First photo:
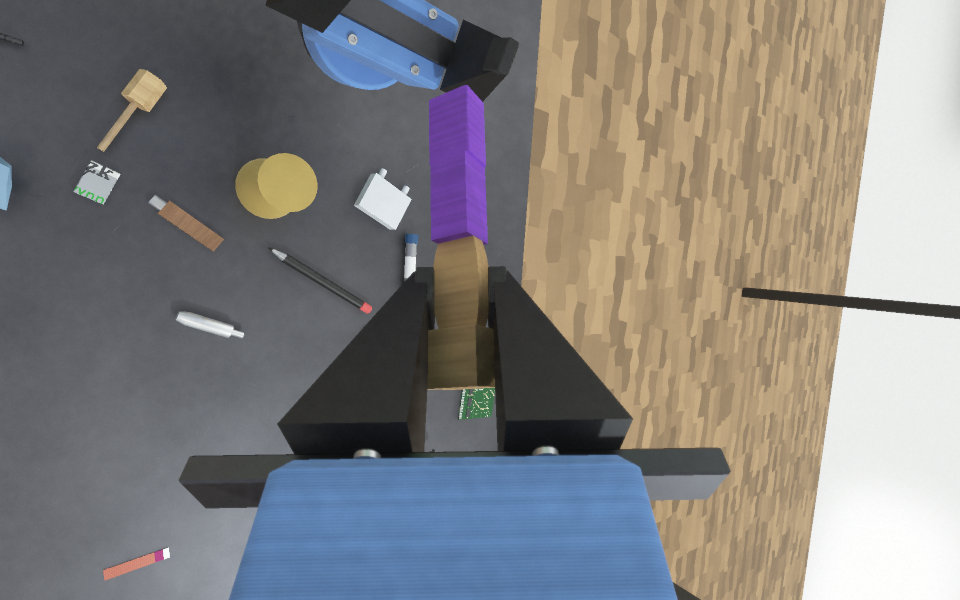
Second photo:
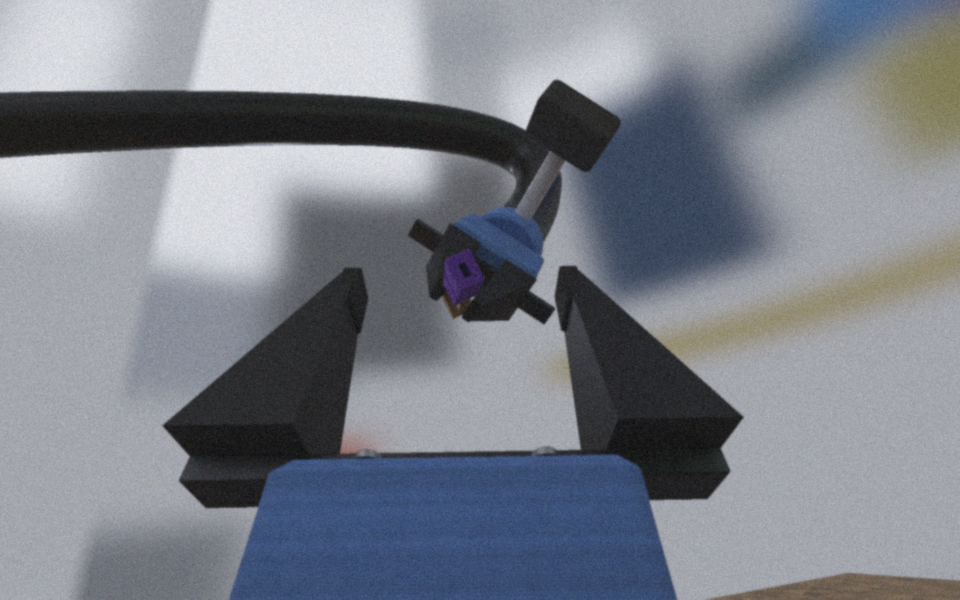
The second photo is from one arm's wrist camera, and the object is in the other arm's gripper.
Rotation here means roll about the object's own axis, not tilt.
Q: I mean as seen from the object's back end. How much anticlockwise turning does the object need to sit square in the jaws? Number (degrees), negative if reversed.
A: -30
